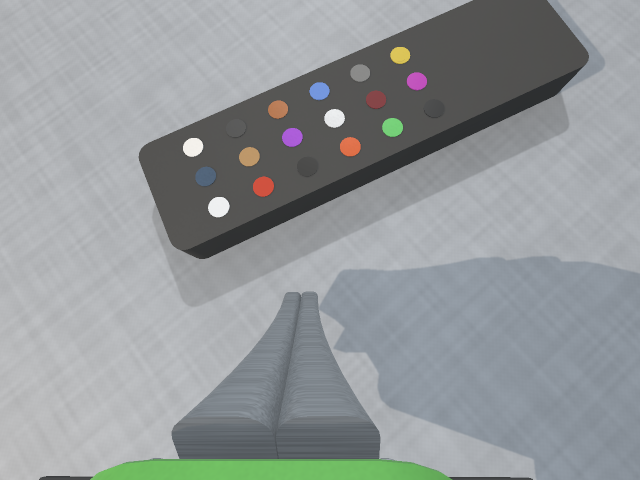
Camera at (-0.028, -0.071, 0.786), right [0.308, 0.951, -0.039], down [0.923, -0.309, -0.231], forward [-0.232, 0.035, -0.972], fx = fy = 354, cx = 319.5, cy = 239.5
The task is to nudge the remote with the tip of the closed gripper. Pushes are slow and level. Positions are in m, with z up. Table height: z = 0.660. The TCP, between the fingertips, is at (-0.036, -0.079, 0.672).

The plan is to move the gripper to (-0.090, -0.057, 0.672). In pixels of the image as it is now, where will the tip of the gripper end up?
(316, 140)

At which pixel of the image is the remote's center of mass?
(363, 118)

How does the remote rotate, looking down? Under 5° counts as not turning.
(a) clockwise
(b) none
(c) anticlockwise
a
